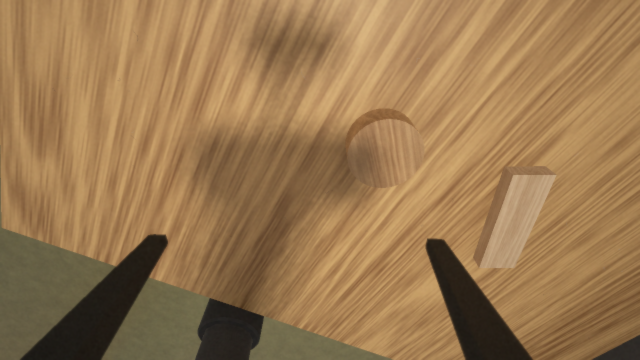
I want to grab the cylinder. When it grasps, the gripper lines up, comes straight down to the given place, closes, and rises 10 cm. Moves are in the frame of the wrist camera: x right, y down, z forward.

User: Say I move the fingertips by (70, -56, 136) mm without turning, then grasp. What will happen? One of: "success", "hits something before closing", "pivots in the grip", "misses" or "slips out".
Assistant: misses

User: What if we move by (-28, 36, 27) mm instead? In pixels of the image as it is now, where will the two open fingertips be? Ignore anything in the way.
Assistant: (137, 302) and (346, 306)

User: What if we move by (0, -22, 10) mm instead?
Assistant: (179, 181) and (417, 185)

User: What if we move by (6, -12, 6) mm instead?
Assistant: (187, 206) and (435, 210)

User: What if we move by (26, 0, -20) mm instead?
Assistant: (216, 250) and (532, 256)

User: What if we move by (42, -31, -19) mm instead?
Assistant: (268, 153) and (581, 157)

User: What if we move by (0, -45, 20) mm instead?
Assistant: (189, 130) and (410, 133)

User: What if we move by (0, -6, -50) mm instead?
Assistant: (50, 253) and (508, 261)

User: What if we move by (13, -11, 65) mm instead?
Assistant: (244, 199) and (409, 201)
